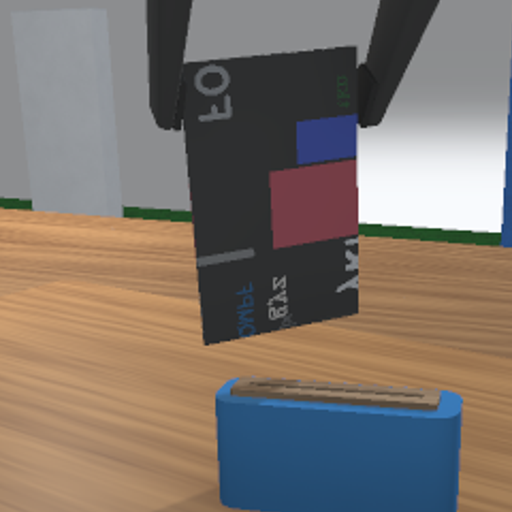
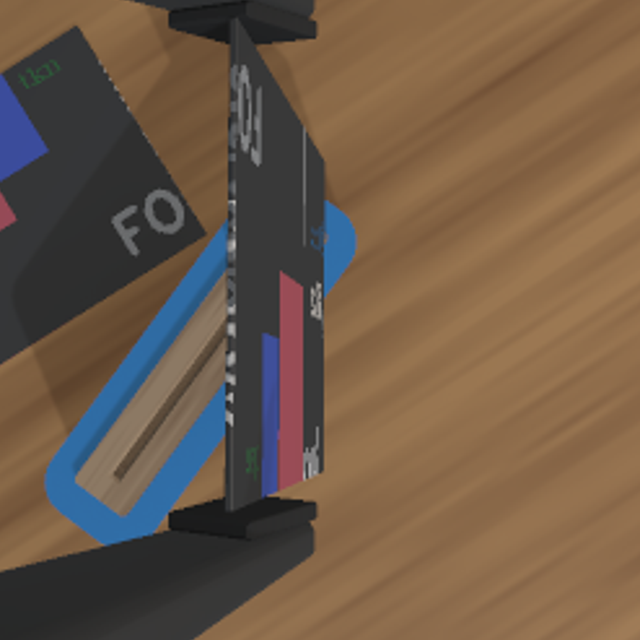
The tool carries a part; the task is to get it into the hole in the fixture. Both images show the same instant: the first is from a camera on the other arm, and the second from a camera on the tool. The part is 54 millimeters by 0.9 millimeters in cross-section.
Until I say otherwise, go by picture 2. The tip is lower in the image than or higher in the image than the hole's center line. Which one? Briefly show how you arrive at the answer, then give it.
Tip at (321, 314), hole at (201, 358)
Gap along the axis ≈ 14.6 mm
Pushed straight in, it lands at (321, 314)
Its miss has a component of 44.0 px up in the image
Scale that way ≈ 5.4 px/mm
Offset = 44.0 / 5.4 = 8.1 mm
Answer: higher
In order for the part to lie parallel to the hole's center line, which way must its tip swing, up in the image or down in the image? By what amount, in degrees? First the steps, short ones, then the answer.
Tip at (321, 314)
50 mm back along its center line: (279, 288)
If it were straight, that would be at (324, 315)
The difference has a component of 26.5 px up in the image
At about 7.37 px/mm, that's 26.5 / 7.37 = 3.6 mm
Its rear end leans asin(3.6 / 50) = 4° that way, so its tip points down in the image
Answer: up, 4°
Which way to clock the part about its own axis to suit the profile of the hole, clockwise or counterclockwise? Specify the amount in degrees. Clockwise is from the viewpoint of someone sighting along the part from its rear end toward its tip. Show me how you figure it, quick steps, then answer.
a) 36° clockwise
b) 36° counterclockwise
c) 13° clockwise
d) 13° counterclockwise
Across its tip, its midline runs from (321, 463) to (322, 169)
Matched to the hole, that would run from (235, 433) to (408, 195)
So it's rolled about 36° counterclockwise
Answer: a
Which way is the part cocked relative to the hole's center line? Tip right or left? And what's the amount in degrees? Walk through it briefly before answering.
Tip at (321, 314)
50 mm back along its center line: (279, 288)
If it were straight, that would be at (324, 315)
The difference has a component of 45.1 px left
At about 7.35 px/mm, that's 45.1 / 7.35 = 6.1 mm
Its rear end leans asin(6.1 / 50) = 7° that way, so its tip points right
Answer: right, 7°
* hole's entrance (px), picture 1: (334, 389)
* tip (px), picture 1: (283, 329)
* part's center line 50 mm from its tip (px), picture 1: (276, 178)
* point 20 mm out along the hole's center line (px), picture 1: (334, 328)
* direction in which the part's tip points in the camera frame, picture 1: [0.03, 0.89, 0.46]
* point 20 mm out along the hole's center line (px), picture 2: (191, 362)
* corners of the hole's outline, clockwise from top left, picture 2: (281, 241), (288, 245), (120, 475), (114, 470)
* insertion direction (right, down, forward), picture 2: [0.04, 0.03, 1.00]
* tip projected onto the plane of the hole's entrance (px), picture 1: (284, 371)
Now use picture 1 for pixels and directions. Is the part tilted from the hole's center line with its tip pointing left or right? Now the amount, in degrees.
right, 1°
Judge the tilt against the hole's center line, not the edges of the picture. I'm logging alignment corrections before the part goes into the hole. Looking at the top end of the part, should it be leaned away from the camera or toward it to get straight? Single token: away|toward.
away
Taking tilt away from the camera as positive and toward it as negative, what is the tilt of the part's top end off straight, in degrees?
-8°
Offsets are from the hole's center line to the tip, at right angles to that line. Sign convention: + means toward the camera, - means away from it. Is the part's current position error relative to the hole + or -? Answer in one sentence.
The error is -.
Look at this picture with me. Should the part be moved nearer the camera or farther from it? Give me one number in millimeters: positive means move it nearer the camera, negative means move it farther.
+17.4 mm
